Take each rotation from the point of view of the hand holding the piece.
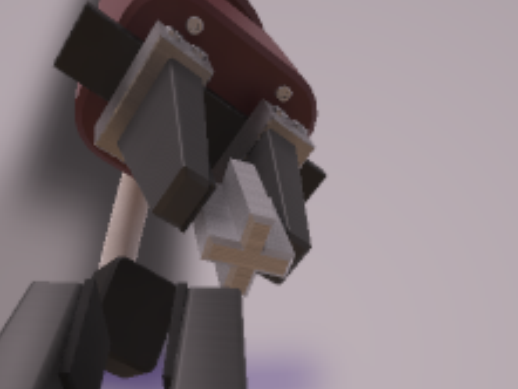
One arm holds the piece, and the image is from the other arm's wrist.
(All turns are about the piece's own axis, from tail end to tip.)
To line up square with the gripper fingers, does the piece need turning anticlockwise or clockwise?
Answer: Anticlockwise
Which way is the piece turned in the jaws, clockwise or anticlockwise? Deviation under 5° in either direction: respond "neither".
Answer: Clockwise
